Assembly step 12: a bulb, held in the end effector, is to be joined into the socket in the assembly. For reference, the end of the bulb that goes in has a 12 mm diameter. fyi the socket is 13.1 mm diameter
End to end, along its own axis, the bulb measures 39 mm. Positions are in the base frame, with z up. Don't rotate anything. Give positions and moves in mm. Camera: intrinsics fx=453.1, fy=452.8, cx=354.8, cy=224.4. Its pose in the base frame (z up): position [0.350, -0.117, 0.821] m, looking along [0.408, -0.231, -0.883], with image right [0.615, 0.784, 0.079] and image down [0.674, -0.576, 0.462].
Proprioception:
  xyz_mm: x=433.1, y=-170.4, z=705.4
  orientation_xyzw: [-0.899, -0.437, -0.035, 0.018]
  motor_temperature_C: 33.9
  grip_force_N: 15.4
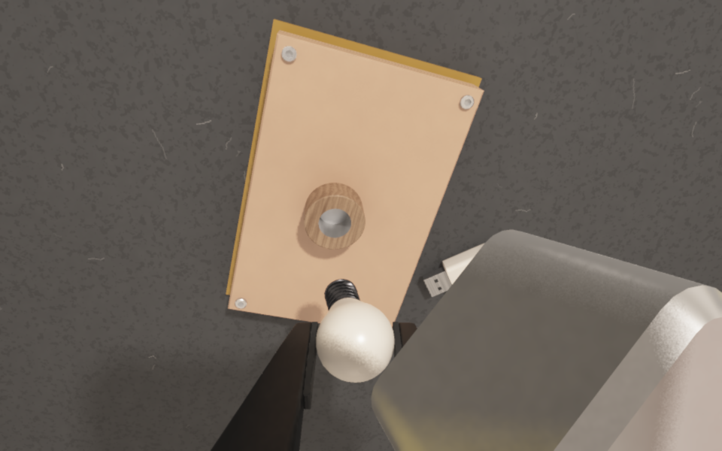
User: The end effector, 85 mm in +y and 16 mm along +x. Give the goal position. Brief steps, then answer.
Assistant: Now at x=433.1, y=-170.4, z=705.4
Move by x=16.0, y=85.0, z=0.0
x: 433.1 + 16.0 = 449.1
y: -170.4 + 85.0 = -85.4
z: 705.4 + 0.0 = 705.4
=> x=449.1, y=-85.4, z=705.4
